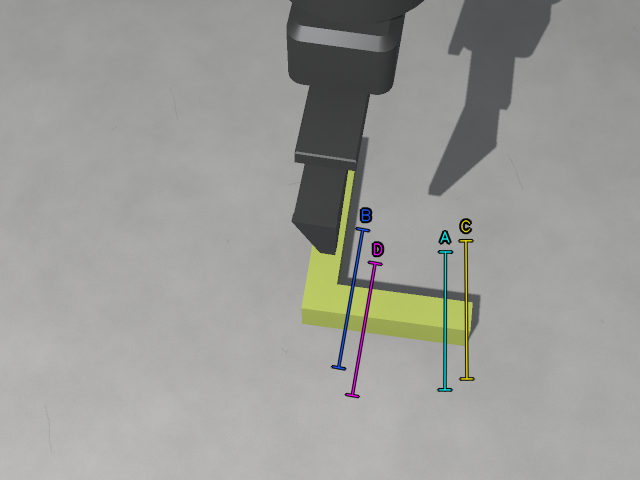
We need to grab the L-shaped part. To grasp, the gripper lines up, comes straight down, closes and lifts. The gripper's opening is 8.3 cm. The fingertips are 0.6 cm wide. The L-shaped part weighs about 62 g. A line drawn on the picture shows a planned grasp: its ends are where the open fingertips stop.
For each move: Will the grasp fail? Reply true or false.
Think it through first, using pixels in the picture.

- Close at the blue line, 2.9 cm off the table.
Open fingertips: (338, 367) and (362, 229)
Way in: clear.
Between the pads: nothing. They close 0.7 cm short of it.
Answer: true
